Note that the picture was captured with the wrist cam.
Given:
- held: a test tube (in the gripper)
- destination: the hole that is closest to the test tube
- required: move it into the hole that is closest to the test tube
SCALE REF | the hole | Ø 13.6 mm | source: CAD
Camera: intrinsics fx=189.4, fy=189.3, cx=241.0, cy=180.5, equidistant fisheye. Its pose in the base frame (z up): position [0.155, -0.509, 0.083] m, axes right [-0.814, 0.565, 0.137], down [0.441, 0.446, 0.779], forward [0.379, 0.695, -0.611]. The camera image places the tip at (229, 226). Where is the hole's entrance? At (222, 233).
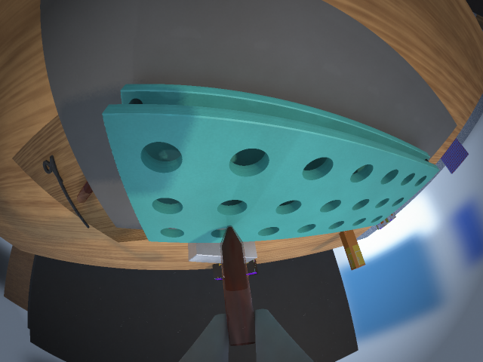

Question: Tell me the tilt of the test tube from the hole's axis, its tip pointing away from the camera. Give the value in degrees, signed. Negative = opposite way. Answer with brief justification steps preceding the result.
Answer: If it were straight, the test tube would be seen about 66° from end-on
It's seen about 59° from end-on
Its back end leans 66 - 59 = 7° toward the camera, so its tip points away from the camera
Answer: +7
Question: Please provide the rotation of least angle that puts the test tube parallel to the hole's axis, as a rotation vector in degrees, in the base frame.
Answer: [-6, 3, 0]
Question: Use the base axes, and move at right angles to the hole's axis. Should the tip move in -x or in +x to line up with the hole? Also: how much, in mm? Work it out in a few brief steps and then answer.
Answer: Move right ≈ -4.4 mm, along [-0.81, 0.59, 0.00]
Move away from the camera ≈ 8.8 mm, along [0.59, 0.81, 0.00]
x: -4.4 × -0.81 + 8.8 × 0.59 = 8.8 mm
Answer: +x, 8.8 mm
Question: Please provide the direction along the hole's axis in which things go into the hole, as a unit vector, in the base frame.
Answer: [0.00, 0.00, -1.00]
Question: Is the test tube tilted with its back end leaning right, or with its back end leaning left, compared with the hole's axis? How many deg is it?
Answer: Left, 1°
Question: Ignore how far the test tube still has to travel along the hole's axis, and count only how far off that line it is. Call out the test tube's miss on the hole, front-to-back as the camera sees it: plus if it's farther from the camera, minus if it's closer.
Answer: -8.8 mm
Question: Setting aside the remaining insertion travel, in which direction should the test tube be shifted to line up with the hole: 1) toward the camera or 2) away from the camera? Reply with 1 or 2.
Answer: 2
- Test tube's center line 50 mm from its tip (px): (241, 323)
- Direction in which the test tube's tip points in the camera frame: [-0.12, -0.71, 0.70]
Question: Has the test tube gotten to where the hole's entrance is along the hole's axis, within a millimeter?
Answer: Yes
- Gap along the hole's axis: 0.3 mm
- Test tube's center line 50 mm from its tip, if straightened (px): (242, 322)
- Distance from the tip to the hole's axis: 9.8 mm
